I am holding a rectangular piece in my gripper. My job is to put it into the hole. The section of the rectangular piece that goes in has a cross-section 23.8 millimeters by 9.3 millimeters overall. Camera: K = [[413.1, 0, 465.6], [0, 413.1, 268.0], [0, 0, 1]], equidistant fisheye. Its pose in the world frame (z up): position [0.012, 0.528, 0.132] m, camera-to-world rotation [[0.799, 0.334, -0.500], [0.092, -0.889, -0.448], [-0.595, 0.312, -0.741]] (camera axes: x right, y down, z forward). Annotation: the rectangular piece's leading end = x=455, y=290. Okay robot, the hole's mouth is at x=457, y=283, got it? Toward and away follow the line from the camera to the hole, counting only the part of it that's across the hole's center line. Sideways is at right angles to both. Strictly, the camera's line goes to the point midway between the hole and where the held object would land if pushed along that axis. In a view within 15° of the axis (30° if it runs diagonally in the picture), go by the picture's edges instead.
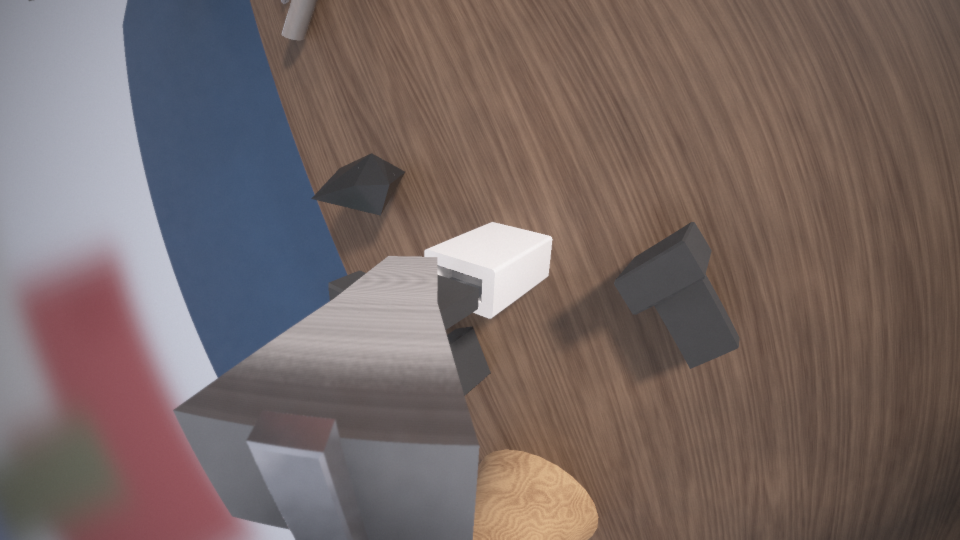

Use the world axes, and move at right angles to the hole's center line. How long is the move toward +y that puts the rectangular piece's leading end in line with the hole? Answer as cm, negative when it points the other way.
0.16
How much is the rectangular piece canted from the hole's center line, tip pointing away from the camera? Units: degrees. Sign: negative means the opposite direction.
1
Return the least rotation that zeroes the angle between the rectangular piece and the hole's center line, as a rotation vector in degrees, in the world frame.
[1, 0, 0]
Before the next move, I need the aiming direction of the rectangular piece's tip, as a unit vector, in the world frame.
[-0.01, -0.02, -1.00]
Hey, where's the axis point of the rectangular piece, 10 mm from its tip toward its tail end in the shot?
x=440, y=299
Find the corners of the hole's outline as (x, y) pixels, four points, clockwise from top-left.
x=435, y=265, x=481, y=280, x=480, y=301, x=435, y=285
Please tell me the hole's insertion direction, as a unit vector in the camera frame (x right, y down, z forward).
[0.59, -0.31, 0.74]
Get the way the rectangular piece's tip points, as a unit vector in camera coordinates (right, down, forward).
[0.59, -0.29, 0.76]
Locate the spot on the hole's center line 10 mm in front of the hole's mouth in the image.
x=442, y=291
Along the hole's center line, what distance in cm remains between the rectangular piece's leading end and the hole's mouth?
0.35 cm
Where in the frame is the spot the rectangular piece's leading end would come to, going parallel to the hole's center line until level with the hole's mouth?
x=460, y=287
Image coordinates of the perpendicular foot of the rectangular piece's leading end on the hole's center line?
x=452, y=285
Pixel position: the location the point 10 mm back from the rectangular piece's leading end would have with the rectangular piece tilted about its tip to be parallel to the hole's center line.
x=440, y=299
